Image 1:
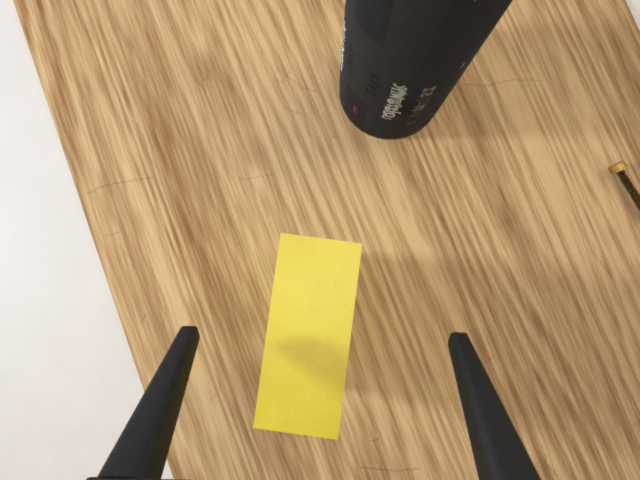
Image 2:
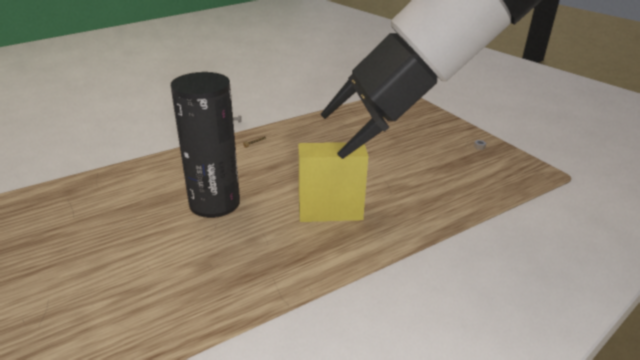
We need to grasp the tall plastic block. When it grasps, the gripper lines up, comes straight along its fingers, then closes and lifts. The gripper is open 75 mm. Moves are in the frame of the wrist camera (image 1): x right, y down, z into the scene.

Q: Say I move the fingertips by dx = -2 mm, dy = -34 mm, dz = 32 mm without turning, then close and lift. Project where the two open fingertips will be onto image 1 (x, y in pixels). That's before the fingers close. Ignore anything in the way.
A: [217, 222] and [418, 226]

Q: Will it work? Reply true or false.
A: true

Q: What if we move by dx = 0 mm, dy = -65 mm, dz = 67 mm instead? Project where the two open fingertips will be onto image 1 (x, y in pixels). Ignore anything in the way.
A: [239, 158] and [405, 161]

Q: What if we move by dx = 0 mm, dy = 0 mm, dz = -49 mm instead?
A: [127, 386] and [526, 397]
